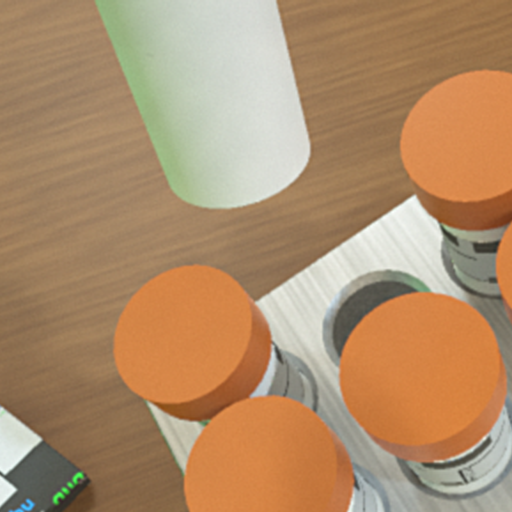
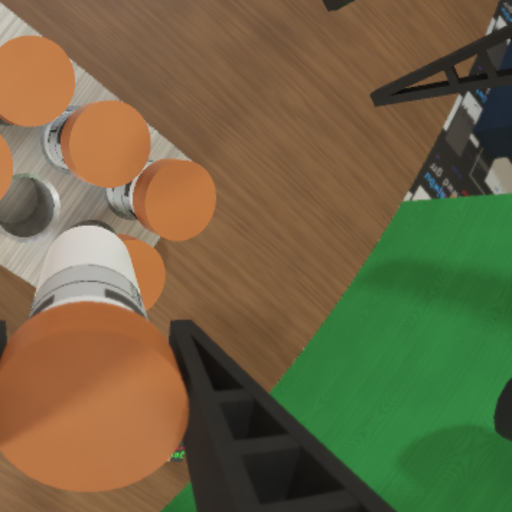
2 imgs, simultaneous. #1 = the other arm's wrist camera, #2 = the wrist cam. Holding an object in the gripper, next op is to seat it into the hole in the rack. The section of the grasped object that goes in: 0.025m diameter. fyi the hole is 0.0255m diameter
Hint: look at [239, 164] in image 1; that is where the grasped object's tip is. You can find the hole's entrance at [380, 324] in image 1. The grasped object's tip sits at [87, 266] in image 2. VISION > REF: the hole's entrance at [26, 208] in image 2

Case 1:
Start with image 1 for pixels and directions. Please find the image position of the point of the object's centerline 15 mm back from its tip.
[215, 86]

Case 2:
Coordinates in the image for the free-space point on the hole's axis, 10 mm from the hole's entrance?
[369, 306]

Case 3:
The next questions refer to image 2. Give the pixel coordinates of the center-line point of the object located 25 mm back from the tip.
[87, 296]

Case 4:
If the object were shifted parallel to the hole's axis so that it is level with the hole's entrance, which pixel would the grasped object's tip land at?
[34, 222]

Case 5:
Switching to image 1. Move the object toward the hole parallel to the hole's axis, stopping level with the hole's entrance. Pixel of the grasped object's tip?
[351, 330]

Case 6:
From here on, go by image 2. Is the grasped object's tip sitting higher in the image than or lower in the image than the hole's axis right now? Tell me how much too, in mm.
6.2 mm lower

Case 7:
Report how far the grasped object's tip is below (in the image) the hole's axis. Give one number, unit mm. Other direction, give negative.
6.2

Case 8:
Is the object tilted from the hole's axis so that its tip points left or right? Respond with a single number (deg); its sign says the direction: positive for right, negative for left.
18

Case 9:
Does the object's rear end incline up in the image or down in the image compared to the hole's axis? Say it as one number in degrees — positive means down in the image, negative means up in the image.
1

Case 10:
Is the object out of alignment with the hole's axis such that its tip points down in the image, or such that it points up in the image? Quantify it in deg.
1° up

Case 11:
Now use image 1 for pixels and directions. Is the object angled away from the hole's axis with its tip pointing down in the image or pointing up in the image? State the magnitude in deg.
18° down

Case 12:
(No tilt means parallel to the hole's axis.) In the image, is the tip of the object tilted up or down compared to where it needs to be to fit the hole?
down
